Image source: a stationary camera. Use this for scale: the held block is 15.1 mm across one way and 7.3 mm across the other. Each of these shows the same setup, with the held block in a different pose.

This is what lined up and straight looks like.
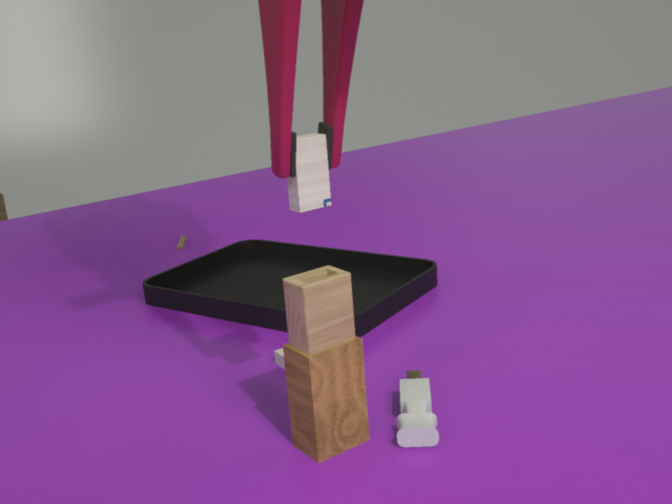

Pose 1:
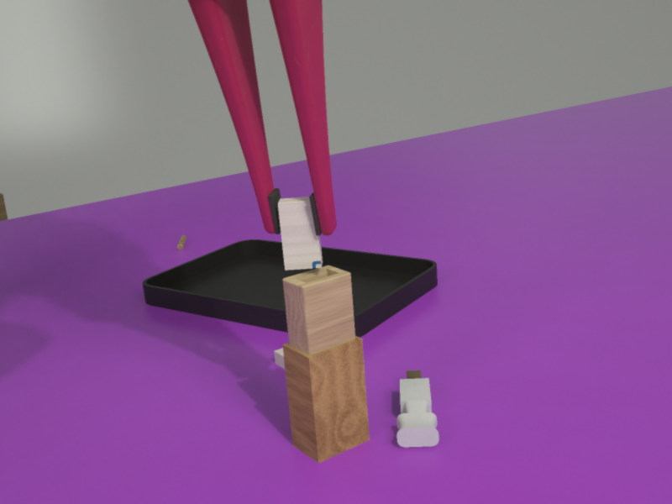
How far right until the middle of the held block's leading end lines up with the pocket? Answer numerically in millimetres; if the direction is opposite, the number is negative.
4.9
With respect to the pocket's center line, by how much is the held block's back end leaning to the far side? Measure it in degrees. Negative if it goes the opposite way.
-1
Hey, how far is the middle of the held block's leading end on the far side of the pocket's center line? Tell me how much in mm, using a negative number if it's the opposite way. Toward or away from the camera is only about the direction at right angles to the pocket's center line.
5.4
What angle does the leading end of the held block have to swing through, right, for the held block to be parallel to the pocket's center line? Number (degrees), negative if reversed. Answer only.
0
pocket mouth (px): [316, 275]
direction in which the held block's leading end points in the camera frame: [0.08, 0.95, 0.30]

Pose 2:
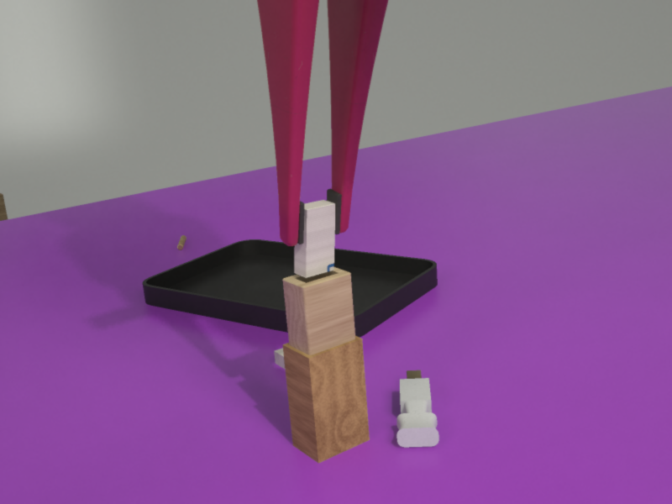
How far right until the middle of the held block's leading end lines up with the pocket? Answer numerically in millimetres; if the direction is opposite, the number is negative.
0.8
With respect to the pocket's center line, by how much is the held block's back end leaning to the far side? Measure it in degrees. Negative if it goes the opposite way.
-2
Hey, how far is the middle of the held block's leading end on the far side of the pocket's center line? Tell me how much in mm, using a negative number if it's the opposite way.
1.4
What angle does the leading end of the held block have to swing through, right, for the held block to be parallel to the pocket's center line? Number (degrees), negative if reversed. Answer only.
6
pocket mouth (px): [316, 275]
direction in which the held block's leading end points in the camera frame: [-0.03, 0.95, 0.32]

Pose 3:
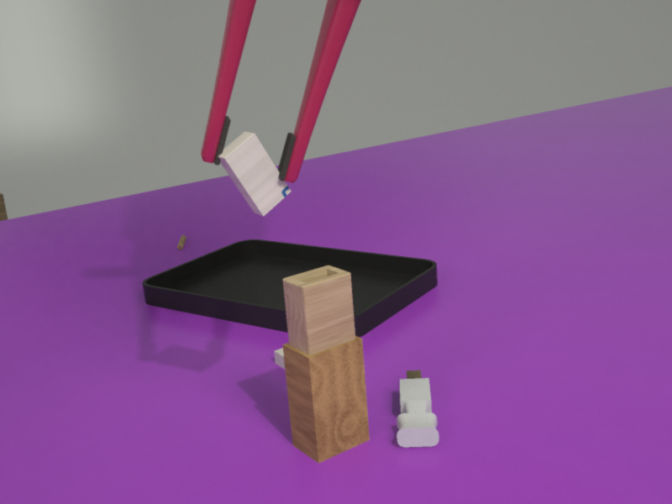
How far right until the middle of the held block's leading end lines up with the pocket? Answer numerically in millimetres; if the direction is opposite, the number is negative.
14.6
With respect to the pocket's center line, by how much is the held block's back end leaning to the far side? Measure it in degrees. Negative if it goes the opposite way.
-17
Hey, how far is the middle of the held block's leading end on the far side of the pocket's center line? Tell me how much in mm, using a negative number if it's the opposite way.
-5.4
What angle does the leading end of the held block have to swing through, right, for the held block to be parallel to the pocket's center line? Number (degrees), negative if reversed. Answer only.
-24
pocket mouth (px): [316, 275]
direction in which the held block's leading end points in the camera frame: [0.45, 0.72, 0.53]

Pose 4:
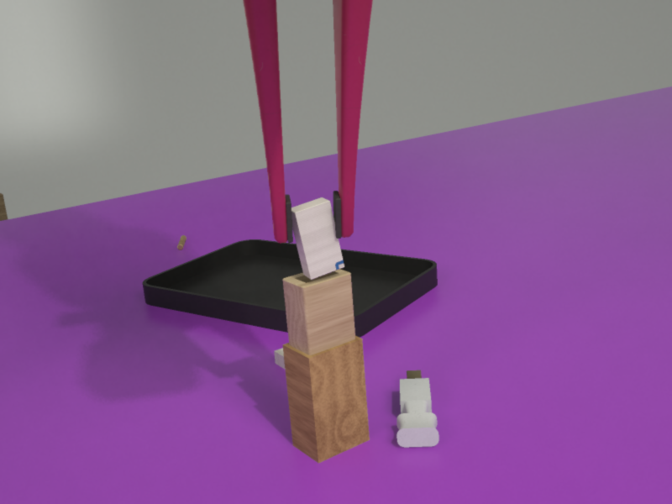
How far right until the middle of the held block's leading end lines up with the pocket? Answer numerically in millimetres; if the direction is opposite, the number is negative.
-3.2
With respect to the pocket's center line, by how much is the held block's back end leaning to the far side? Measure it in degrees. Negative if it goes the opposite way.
-4
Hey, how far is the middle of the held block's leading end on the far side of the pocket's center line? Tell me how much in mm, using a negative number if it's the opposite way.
-4.6
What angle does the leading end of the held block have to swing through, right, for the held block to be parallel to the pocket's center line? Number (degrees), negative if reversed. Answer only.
-8
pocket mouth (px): [316, 275]
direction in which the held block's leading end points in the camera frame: [0.20, 0.91, 0.35]

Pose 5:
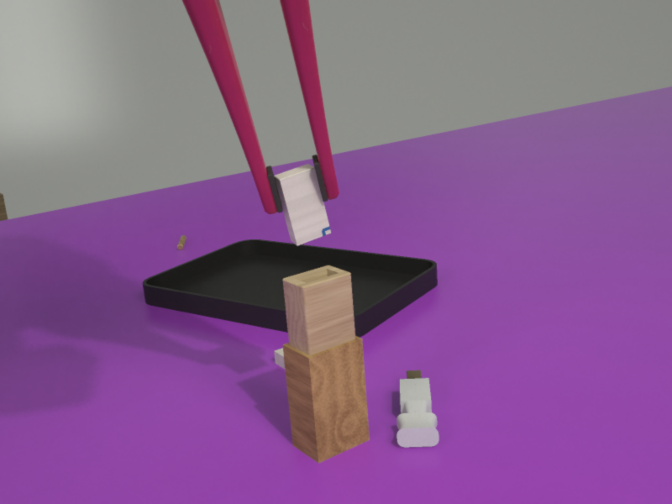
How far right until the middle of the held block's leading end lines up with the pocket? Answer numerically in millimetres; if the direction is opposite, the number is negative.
0.9
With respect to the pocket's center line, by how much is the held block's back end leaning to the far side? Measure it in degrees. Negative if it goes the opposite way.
-7
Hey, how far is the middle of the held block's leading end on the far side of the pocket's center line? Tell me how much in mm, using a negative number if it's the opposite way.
1.5
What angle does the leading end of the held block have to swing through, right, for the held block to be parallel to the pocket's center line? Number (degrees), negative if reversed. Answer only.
-9
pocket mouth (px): [316, 275]
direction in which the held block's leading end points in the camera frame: [0.22, 0.89, 0.40]

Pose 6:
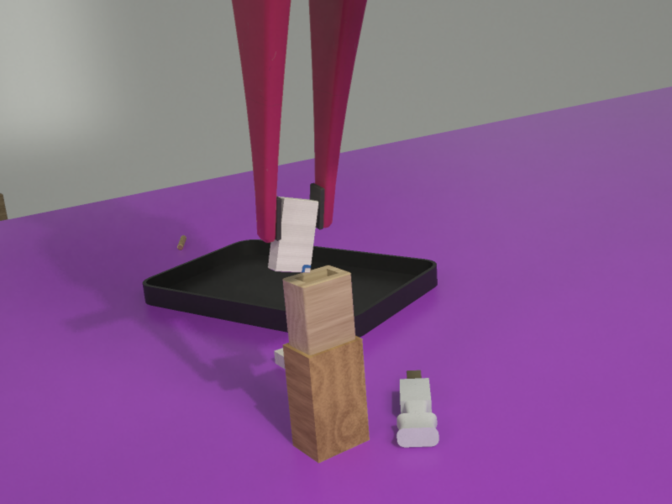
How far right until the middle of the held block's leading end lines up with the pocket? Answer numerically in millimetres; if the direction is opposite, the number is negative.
10.9
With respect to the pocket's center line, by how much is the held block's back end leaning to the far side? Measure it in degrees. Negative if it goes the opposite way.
9
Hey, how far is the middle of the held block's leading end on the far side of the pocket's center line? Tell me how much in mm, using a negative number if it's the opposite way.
-7.5
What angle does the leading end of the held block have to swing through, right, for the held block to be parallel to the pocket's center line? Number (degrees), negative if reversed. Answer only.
12
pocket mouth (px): [316, 275]
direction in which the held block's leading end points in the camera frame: [-0.12, 0.99, 0.11]

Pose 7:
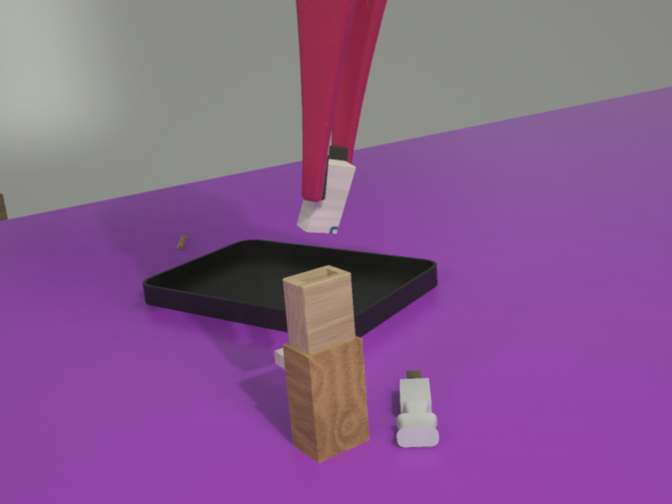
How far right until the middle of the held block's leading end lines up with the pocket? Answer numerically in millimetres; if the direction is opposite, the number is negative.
-1.6
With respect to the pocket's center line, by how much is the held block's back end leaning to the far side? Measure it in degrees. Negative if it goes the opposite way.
-3
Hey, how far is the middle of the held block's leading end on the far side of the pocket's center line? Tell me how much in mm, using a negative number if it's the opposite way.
-0.5
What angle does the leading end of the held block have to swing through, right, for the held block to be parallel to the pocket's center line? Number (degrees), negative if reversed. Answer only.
20
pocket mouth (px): [316, 275]
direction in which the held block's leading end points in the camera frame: [-0.27, 0.91, 0.31]
